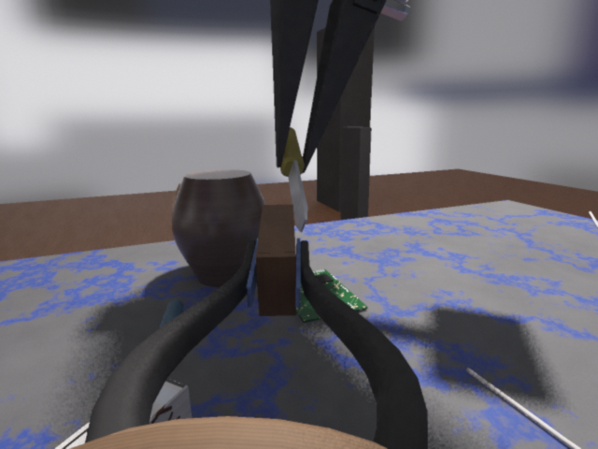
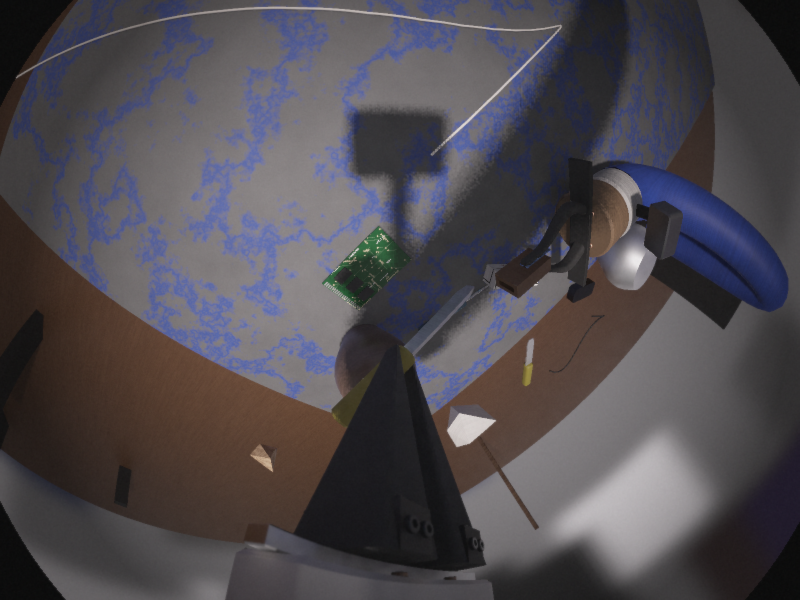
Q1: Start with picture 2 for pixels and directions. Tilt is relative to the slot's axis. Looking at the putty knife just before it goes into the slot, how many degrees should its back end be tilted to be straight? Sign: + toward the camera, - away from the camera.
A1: -3°
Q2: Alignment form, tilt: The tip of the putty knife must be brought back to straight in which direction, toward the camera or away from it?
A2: The tip must be brought back 3° toward the camera.
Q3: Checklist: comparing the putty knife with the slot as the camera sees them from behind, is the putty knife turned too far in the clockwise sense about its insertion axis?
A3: No
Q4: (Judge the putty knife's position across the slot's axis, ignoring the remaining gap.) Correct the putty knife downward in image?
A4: Yes
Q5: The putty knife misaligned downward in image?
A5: No
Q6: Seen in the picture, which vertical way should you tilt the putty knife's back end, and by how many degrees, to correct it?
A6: Up, 9°
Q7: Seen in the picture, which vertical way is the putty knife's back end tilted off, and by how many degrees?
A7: Down, 9°
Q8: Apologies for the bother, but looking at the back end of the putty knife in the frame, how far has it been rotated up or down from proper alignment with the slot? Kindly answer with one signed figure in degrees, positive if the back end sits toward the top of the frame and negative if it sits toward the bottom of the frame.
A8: -9°
